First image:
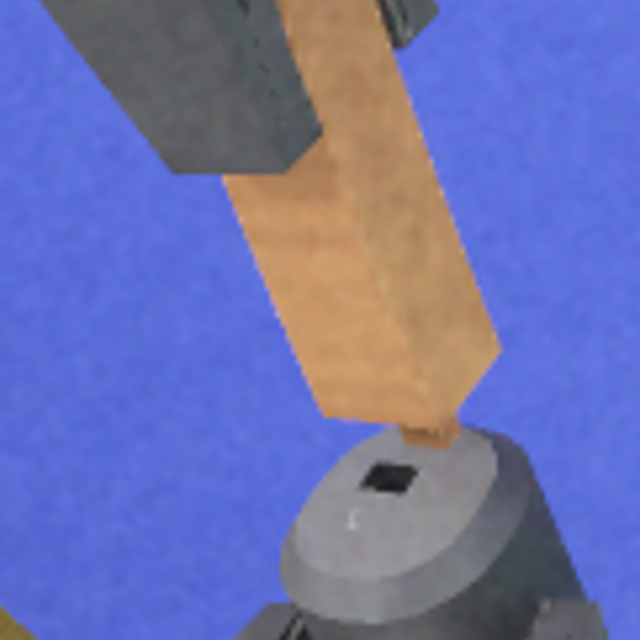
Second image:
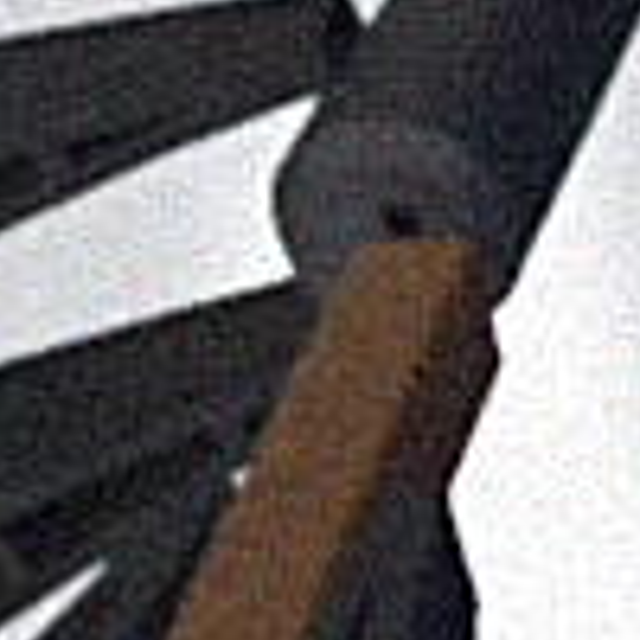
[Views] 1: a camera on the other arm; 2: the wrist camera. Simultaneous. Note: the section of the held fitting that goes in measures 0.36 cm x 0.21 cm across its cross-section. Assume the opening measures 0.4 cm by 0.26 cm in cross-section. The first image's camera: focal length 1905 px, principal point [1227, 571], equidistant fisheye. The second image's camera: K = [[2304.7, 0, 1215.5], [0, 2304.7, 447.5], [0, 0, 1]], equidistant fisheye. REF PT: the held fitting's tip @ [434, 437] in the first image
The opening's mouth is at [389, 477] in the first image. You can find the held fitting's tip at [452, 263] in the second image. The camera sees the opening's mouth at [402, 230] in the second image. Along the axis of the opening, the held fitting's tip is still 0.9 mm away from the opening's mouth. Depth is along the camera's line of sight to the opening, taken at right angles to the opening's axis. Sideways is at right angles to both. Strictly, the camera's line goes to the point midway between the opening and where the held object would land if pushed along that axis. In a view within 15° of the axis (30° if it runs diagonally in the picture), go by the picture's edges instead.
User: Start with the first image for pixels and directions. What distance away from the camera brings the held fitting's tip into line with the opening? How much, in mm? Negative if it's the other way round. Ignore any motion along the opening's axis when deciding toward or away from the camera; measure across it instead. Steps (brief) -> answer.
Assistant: The first image: leading end at [434, 437], opening at [389, 477]
The second image: leading end at [452, 263], opening at [402, 230]
Let g be the gap along the axis, d the offset away from the first image's camera, and s the offset to the right in the first image
s ≈ 4.0 mm
In the first image it looks 1.0 mm out along the axis: 0.8 g + 0.6 d - 0.01 s = 1.0
In the second image it looks 0.4 mm out along the axis: 0.64 g - 0.76 d + 0.08 s = 0.4
Solving: g = 0.8 mm, d = 0.6 mm
Answer: -0.6
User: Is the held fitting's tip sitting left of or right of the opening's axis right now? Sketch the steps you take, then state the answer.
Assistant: Leading end at [434, 437], opening at [389, 477]
Gap along the axis ≈ 0.9 mm
Pushed straight in, it lands at [438, 447]
Its miss has a component of 57.7 px right
Scale that way ≈ 14.48 px/mm
Offset = 57.7 / 14.48 = 4.0 mm
Answer: right
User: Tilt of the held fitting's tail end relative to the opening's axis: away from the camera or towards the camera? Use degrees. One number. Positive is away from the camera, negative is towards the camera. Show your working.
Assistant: If it were straight, the held fitting would be seen about 54° from end-on
It's seen about 55° from end-on
Its tail end leans 55 - 54 = 1° away from the camera, so its leading end points towards the camera
Answer: +1
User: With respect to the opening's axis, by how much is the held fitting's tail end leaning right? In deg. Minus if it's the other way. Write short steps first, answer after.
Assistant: Leading end at [434, 437]
20 mm back along its center line: [336, 195]
If it were straight, that would be at [334, 200]
The difference has a component of 3.7 px right
At about 15.99 px/mm, that's 3.7 / 15.99 = 0.2 mm
Its tail end leans asin(0.2 / 20) = 1° that way, so its leading end points left
Answer: +1
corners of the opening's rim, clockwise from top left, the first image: [376, 461], [421, 468], [403, 494], [357, 487]
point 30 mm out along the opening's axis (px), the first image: [227, 108]
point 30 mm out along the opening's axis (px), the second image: [251, 527]
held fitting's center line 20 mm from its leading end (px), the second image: [366, 452]
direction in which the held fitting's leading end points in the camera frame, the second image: [0.01, -0.63, 0.77]
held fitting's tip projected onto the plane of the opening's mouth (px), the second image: [456, 255]
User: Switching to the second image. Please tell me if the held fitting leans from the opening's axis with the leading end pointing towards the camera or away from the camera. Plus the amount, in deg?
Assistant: 1° away
